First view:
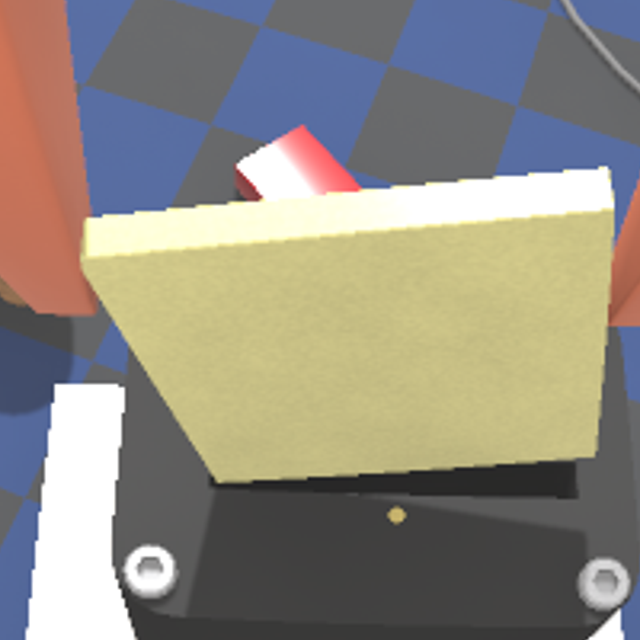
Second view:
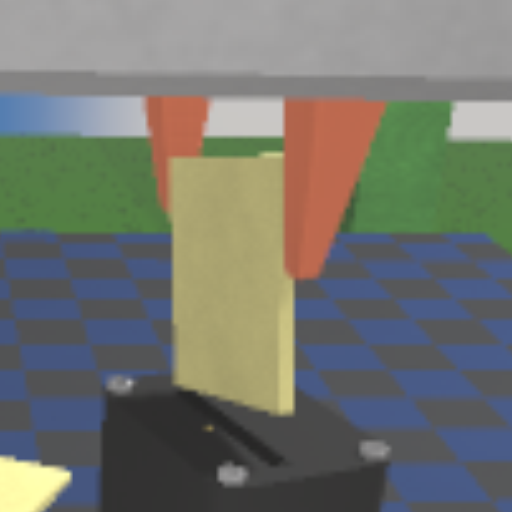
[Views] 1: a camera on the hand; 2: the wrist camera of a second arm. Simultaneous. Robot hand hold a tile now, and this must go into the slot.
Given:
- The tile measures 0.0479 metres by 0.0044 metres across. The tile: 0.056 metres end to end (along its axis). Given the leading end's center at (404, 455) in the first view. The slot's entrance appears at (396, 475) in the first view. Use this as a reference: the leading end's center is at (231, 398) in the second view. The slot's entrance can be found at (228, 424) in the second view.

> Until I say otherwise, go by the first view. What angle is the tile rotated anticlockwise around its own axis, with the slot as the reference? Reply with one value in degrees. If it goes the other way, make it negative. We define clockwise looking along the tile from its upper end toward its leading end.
1
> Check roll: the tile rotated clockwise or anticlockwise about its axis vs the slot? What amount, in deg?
1° anticlockwise
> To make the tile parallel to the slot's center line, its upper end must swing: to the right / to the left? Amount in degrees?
12° right
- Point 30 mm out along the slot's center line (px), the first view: (427, 378)
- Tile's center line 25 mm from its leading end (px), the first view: (381, 369)
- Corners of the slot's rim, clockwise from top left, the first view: (211, 450), (575, 461), (577, 498), (209, 487)
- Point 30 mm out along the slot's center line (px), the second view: (240, 308)
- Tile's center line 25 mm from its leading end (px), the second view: (230, 294)
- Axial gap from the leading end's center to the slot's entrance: 7.2 mm
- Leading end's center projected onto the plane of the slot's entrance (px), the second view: (228, 425)
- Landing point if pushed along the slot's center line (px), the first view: (397, 475)
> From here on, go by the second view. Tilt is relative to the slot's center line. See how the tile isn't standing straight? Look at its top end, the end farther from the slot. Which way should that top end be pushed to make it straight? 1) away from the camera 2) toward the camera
2
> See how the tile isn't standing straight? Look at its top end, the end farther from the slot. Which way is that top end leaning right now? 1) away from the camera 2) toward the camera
1
